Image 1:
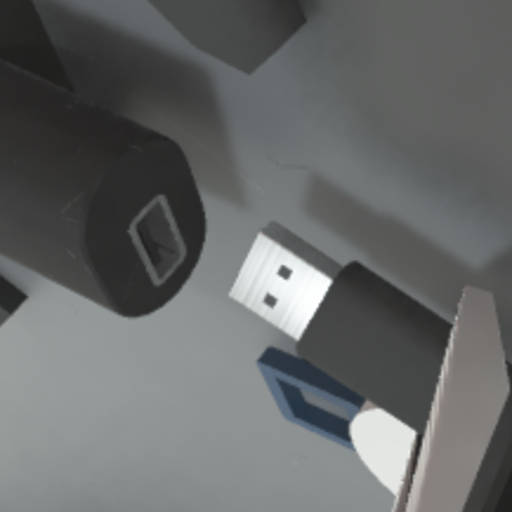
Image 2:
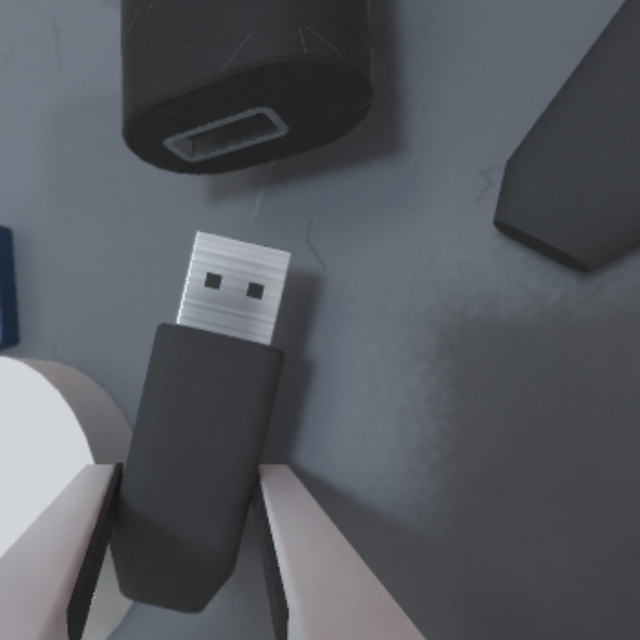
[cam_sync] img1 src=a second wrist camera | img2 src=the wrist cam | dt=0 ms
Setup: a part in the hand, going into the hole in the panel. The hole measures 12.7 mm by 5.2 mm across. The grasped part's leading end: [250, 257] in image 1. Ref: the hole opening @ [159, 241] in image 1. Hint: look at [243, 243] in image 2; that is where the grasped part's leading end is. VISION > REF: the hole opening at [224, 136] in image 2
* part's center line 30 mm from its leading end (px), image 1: [430, 376]
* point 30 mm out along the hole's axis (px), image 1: [344, 331]
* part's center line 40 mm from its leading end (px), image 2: [173, 548]
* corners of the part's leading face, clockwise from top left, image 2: [196, 228], [293, 251], [287, 256], [197, 236]
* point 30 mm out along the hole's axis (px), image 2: [231, 381]
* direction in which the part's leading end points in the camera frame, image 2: [0.22, -0.97, -0.04]
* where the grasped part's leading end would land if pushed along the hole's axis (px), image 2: [240, 148]
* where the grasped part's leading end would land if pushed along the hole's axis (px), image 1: [175, 221]

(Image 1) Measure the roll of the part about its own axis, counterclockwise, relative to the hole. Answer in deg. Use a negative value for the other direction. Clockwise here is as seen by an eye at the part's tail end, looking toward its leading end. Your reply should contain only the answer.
-31.2

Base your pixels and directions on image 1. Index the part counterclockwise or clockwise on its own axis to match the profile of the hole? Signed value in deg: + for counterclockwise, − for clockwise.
31.2

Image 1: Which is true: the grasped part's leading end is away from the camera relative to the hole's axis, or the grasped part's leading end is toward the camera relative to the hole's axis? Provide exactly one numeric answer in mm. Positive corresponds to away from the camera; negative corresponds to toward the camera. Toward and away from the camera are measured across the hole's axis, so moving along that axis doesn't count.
1

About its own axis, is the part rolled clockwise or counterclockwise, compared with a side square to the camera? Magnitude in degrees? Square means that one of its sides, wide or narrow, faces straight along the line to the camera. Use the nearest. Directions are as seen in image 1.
counterclockwise, 34.8°

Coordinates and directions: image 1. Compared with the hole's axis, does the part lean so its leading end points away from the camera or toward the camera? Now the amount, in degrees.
toward, 14.4°

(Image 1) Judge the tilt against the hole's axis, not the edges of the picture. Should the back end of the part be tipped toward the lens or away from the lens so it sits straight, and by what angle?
Toward the lens, 14.4°

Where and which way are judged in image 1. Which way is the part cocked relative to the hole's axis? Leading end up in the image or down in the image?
up

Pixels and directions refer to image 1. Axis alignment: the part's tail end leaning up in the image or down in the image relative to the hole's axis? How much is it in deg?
down, 7.6°

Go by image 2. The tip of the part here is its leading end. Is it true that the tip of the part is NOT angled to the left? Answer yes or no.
yes

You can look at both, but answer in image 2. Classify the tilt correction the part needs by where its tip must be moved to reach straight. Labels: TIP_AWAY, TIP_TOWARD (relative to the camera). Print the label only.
TIP_AWAY
